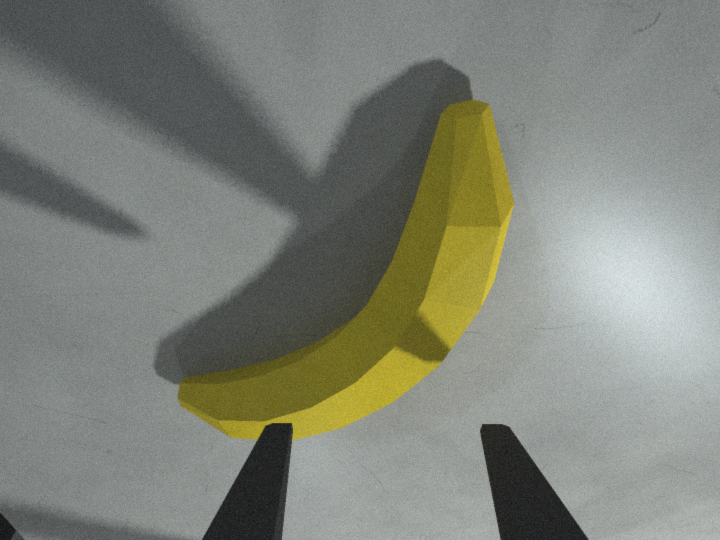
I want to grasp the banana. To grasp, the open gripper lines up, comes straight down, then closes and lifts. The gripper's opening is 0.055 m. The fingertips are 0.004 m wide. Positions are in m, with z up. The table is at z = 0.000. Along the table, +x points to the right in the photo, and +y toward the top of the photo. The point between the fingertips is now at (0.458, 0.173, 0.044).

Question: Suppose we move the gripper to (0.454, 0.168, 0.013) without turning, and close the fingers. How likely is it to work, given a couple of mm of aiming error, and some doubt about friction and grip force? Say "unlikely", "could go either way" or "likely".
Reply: could go either way

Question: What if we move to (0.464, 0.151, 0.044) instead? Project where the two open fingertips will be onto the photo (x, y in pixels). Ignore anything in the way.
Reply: (319, 462) and (488, 462)

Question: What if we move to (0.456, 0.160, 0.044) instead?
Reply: (292, 447) and (469, 448)

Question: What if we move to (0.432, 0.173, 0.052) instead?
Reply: (196, 456) and (397, 456)

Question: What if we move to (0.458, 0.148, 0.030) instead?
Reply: (304, 428) and (459, 429)
